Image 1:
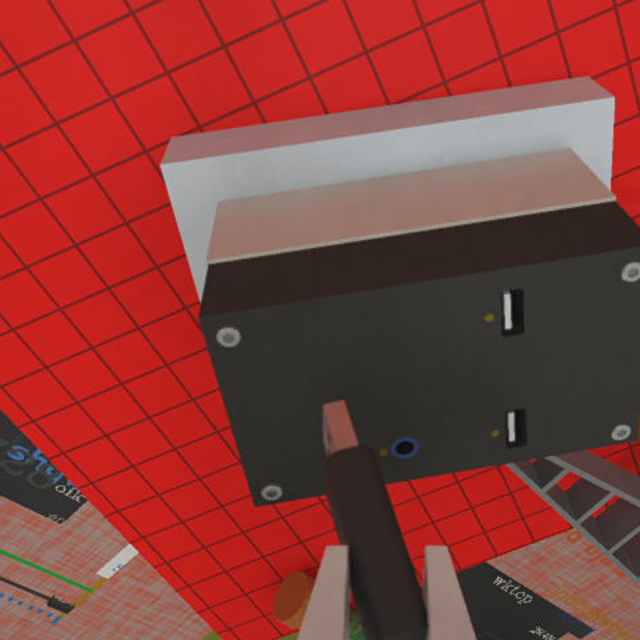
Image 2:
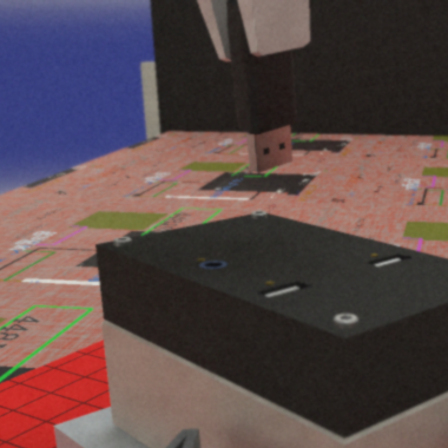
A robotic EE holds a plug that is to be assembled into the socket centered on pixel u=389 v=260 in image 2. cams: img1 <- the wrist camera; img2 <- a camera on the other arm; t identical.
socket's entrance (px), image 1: (512, 313)
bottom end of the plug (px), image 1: (333, 419)
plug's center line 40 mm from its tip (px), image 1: (393, 618)
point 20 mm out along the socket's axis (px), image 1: (539, 369)
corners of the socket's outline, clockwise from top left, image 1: (500, 291), (523, 287), (524, 333), (502, 337)
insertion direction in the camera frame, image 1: [-0.12, -0.48, 0.87]
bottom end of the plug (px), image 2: (271, 165)
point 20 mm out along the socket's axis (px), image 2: (391, 183)
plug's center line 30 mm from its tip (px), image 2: (261, 59)
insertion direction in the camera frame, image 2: [0.00, 0.93, 0.36]
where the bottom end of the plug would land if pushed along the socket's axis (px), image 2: (273, 234)
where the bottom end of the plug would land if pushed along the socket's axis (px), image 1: (328, 357)
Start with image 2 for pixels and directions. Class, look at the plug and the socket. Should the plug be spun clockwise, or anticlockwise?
anticlockwise
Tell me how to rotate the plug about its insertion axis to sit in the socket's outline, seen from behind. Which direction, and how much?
Counterclockwise, 7 degrees
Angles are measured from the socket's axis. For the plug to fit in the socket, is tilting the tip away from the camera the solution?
No
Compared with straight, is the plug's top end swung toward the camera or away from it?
The top end is swung toward the camera.
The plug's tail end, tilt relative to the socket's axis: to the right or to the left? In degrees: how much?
left, 2°
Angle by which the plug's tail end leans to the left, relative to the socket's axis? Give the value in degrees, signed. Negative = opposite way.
2
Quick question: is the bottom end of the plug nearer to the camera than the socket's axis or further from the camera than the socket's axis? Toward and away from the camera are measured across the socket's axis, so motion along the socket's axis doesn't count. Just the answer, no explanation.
further
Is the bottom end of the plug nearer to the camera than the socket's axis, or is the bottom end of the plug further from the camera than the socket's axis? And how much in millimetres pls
further, 28.5 mm
